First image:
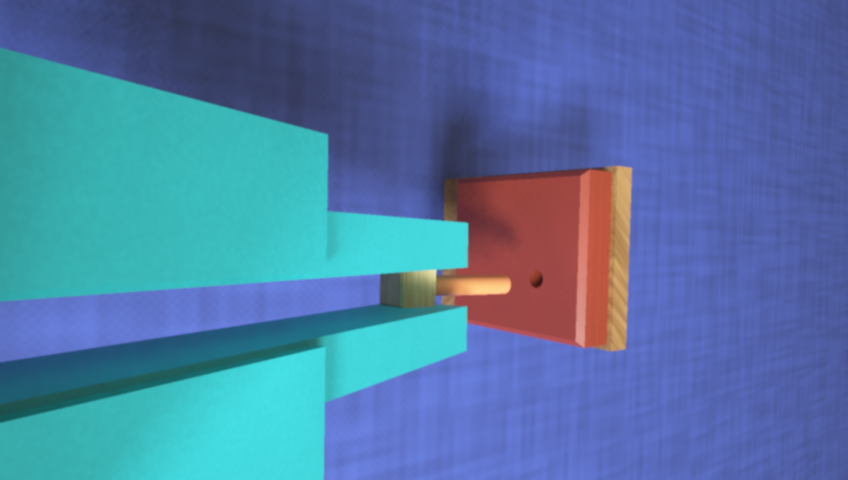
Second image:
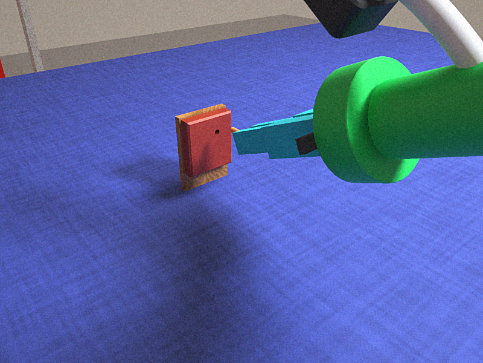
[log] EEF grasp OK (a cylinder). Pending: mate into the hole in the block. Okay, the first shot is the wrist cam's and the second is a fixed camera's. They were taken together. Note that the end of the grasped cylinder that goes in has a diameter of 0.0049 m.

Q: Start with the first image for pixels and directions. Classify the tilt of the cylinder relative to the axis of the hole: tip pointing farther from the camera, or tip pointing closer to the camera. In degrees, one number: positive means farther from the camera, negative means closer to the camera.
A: +1
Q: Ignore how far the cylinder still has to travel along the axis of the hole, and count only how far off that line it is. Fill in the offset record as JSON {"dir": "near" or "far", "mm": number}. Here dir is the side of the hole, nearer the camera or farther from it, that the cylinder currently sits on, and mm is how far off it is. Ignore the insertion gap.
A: {"dir": "near", "mm": 10}
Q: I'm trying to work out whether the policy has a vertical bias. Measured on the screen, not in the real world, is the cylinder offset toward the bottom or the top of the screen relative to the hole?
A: Bottom
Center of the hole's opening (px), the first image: [536, 278]
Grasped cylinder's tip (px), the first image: [503, 284]
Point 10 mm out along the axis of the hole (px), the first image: [512, 279]
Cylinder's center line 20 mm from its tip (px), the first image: [444, 285]
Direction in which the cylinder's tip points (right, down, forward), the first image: [0.78, 0.03, 0.62]
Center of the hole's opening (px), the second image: [217, 132]
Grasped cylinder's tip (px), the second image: [232, 129]
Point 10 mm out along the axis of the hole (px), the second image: [223, 135]
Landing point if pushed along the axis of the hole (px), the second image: [216, 121]
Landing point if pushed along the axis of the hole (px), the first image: [564, 281]
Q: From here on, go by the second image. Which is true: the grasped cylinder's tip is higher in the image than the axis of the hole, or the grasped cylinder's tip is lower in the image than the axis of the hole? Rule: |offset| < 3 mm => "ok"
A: Higher
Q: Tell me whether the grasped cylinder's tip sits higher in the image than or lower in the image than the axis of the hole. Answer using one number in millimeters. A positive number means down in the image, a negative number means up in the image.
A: -8
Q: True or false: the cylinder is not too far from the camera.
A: True
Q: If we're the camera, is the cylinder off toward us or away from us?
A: toward us
